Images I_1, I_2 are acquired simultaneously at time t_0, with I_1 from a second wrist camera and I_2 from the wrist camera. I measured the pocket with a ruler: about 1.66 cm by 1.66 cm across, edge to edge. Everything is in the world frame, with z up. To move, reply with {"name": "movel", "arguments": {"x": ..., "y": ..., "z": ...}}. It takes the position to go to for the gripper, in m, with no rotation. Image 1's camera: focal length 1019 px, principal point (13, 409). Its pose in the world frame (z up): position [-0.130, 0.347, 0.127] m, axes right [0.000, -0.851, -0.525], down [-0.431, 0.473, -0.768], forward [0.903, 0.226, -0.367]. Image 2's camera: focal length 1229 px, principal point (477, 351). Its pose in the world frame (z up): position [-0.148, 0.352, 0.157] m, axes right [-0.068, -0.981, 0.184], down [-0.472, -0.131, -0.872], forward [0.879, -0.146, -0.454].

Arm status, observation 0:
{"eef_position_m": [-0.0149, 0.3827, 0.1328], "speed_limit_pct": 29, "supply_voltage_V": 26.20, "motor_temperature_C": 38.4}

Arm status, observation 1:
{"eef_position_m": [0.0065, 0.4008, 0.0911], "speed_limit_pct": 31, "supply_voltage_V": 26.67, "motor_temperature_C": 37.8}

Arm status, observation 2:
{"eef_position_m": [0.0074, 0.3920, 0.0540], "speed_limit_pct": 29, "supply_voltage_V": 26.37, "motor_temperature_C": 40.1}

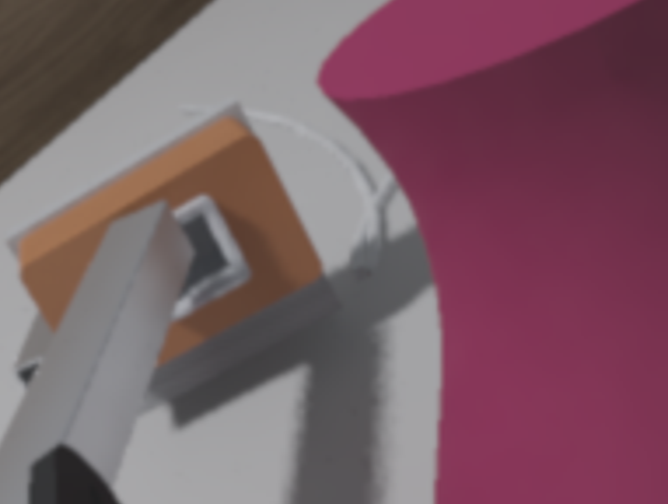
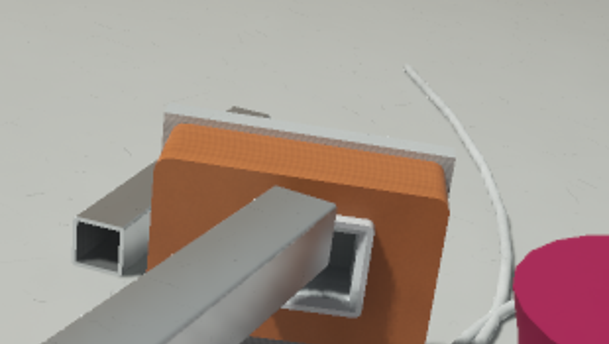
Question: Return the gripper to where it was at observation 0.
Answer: {"name": "movel", "arguments": {"x": -0.0149, "y": 0.3827, "z": 0.1328}}
